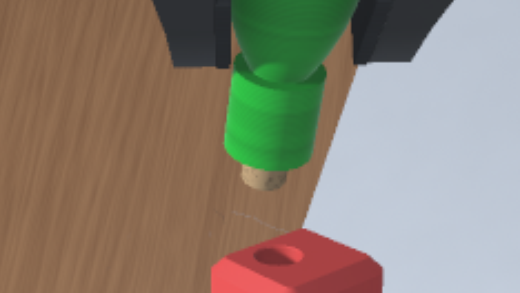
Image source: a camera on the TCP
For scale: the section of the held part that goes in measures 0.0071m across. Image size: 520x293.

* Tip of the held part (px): (263, 178)
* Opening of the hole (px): (278, 255)
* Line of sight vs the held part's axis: 57°
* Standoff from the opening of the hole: 11.9 mm
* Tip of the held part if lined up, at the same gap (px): (278, 184)
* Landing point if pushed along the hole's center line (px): (263, 248)
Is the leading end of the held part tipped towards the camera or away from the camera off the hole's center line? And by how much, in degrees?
Away, 13°
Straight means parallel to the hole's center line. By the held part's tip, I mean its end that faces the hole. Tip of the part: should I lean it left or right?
Right.
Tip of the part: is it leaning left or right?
Left.
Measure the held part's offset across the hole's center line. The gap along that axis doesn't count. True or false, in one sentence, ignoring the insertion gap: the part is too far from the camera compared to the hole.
True, it is too far from the camera.
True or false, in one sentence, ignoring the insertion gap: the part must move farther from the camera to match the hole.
False, it must not move farther from the camera.
